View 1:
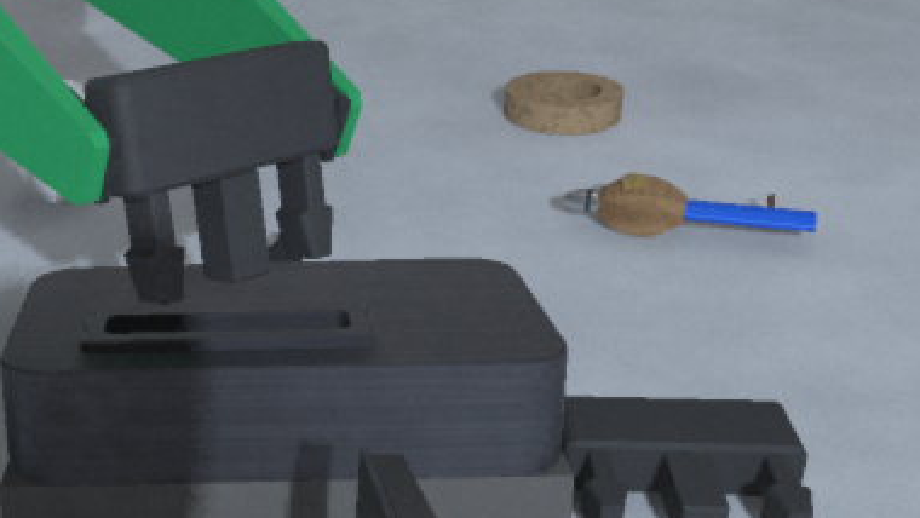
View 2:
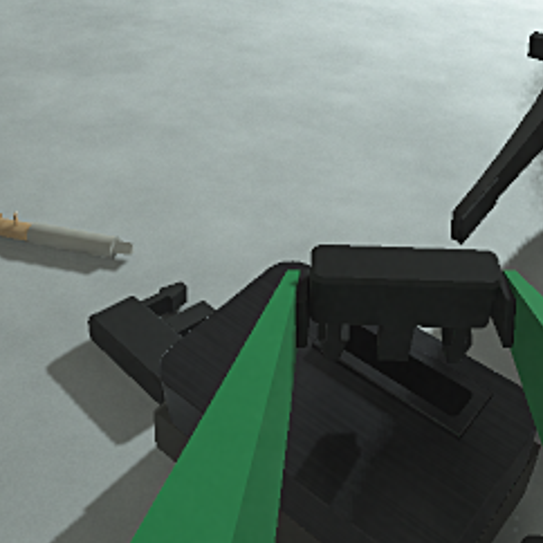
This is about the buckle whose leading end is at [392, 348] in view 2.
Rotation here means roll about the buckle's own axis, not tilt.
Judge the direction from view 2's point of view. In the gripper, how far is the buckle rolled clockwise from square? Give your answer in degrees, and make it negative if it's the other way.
0
